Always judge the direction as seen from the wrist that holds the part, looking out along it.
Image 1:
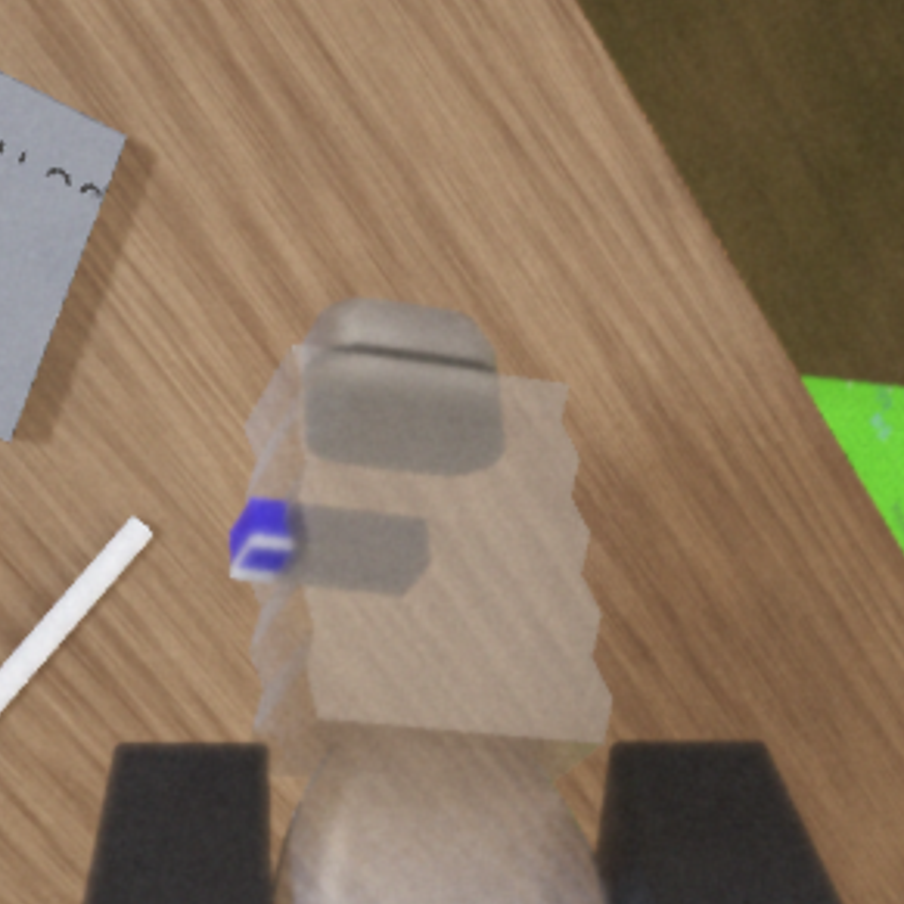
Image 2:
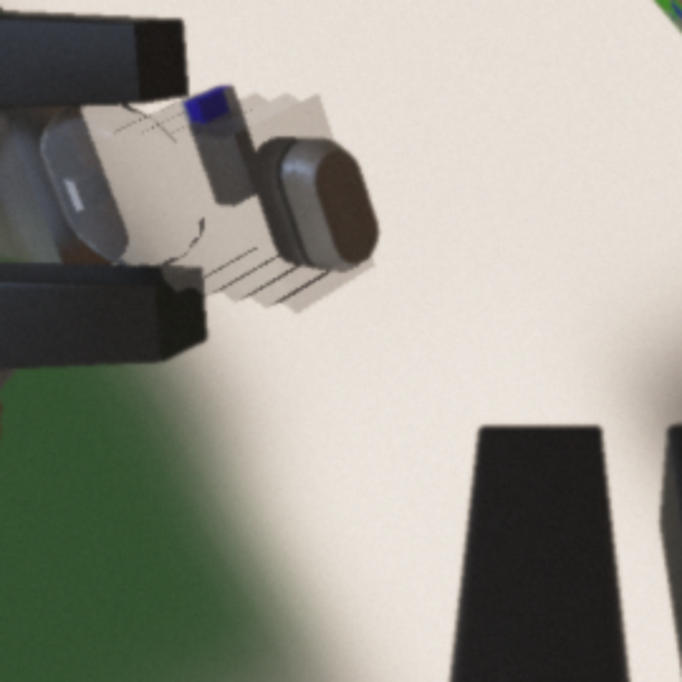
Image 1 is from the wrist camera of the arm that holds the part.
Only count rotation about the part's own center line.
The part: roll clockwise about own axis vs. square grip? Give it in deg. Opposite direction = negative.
17
